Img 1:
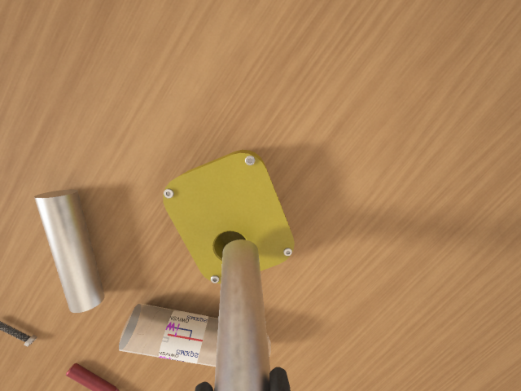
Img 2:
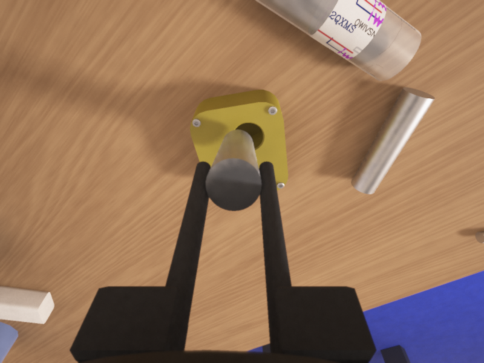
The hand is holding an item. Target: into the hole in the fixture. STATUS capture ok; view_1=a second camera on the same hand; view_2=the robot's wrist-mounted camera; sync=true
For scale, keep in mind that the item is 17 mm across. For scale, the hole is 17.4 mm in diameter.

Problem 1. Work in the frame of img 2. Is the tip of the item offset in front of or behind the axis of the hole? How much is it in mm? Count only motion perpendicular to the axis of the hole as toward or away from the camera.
Behind, 0.5 mm
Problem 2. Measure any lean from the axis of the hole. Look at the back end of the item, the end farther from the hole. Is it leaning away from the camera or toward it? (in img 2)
Toward it
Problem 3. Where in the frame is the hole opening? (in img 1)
(230, 247)
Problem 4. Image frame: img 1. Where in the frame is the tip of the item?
(240, 252)
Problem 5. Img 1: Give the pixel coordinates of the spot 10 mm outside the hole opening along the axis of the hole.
(228, 257)
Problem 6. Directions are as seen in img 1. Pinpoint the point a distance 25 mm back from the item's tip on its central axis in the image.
(241, 300)
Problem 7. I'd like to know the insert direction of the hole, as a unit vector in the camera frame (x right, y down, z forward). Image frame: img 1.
[-0.04, -0.28, 0.96]
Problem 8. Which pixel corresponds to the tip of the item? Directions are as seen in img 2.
(237, 145)
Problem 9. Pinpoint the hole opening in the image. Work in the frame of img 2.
(248, 137)
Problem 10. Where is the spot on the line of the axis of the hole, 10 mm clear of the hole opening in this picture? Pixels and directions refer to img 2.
(248, 146)
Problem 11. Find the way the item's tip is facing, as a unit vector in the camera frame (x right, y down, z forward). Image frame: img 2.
[-0.01, -0.33, 0.94]
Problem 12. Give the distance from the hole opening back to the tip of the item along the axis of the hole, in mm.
8.3 mm
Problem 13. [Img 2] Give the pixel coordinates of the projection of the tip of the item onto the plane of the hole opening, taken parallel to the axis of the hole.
(238, 138)
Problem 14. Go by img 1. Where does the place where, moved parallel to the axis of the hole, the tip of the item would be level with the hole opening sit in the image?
(241, 244)
